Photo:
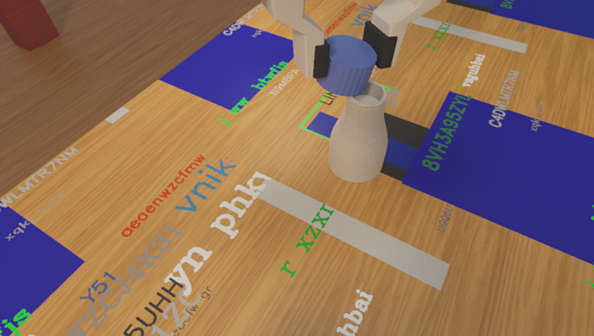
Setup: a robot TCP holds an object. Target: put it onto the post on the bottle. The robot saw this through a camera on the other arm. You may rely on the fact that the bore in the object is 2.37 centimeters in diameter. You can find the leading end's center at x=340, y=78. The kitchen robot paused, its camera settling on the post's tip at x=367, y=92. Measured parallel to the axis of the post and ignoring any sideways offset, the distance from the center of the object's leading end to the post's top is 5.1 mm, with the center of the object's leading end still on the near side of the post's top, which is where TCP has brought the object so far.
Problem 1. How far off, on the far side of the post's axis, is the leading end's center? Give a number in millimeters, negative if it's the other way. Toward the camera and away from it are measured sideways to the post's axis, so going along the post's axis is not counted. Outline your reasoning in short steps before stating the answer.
Leading end at x=340, y=78, post at x=367, y=92
Gap along the axis ≈ 5.1 mm
Pushed straight on, it lands at x=339, y=86
Its miss has a component of 2.8 px away from the camera
Scale that way ≈ 1.18 px/mm
Offset = 2.8 / 1.18 = 2.4 mm
Answer: +2.4
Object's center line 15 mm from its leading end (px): x=348, y=54
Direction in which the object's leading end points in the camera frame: [-0.16, 0.62, 0.77]
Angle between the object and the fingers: 10°
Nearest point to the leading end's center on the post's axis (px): x=368, y=84
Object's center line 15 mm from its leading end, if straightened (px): x=343, y=54
